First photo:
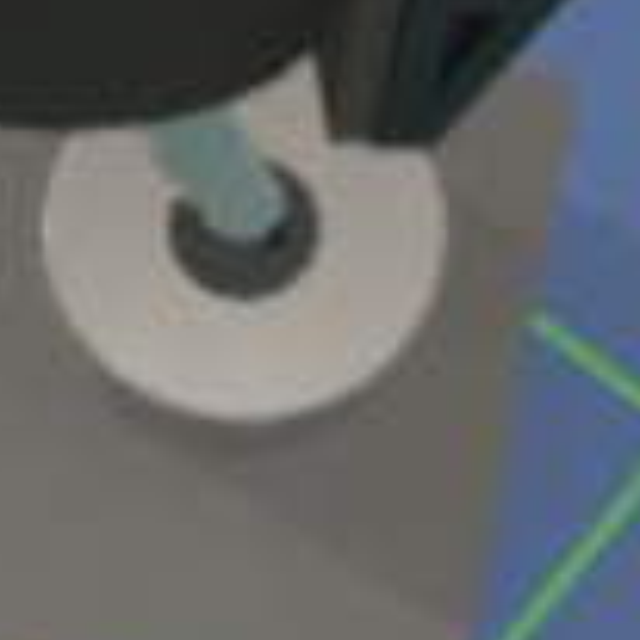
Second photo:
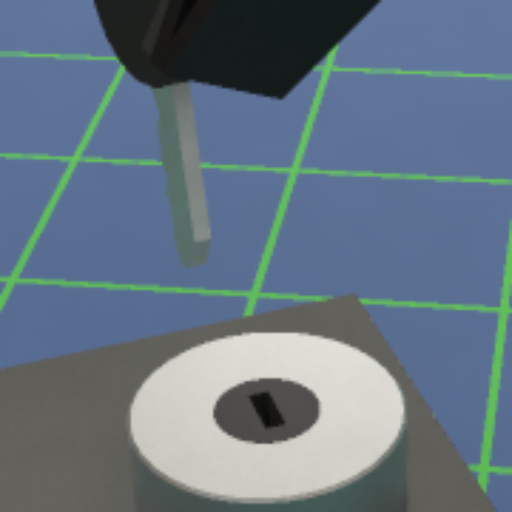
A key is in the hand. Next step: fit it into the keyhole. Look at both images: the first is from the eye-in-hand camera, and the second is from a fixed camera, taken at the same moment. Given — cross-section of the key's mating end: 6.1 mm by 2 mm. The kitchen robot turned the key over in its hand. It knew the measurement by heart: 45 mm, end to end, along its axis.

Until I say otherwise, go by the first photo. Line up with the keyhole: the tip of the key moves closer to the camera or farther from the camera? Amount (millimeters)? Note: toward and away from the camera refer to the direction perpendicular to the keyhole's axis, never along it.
7.2 mm farther
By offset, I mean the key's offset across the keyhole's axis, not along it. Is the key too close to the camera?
Yes.
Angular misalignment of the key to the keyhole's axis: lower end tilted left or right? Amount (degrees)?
21.2° right
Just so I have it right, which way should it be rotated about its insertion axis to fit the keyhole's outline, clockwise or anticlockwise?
Clockwise
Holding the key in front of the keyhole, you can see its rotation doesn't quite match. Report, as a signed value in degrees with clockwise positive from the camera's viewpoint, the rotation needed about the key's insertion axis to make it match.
+13.0 degrees
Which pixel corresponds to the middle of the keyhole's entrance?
(243, 227)
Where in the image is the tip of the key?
(249, 226)
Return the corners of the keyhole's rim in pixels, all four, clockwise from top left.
(206, 205), (288, 221), (282, 249), (199, 233)
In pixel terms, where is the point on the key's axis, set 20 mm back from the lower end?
(152, 94)
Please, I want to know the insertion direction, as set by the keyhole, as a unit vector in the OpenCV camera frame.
[0.08, 0.17, 0.98]
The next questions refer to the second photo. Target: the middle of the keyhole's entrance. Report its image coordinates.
(267, 410)
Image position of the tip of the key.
(194, 264)
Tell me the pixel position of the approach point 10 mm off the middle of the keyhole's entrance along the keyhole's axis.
(263, 337)
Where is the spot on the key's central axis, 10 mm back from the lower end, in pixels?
(180, 172)
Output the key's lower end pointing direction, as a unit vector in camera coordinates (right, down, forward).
[0.12, 0.97, 0.21]
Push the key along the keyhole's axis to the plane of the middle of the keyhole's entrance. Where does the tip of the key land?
(205, 425)
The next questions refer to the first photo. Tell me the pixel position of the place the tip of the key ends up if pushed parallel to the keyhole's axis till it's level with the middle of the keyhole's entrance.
(227, 313)
